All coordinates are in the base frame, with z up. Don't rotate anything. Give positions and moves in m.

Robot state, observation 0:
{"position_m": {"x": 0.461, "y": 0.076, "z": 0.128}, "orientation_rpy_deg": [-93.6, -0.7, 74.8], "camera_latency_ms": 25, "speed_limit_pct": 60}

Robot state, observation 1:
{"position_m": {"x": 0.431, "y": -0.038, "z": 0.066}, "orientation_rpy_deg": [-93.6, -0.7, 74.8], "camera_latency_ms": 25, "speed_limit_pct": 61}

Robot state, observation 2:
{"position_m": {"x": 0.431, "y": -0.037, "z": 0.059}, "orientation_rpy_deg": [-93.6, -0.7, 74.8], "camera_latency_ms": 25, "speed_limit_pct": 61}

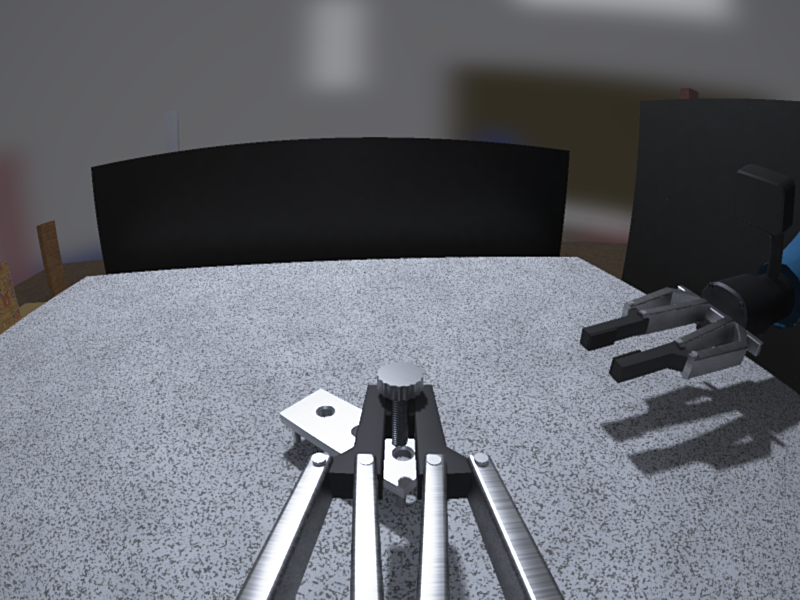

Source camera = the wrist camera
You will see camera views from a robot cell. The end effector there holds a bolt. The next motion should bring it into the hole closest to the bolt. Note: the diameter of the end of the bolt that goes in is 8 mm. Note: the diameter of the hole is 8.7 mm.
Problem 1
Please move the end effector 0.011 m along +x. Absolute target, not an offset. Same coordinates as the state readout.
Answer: {"x": 0.442, "y": -0.037, "z": 0.059}

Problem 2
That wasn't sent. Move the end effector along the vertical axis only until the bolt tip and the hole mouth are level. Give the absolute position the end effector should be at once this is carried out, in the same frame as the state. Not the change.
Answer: {"x": 0.431, "y": -0.037, "z": 0.044}
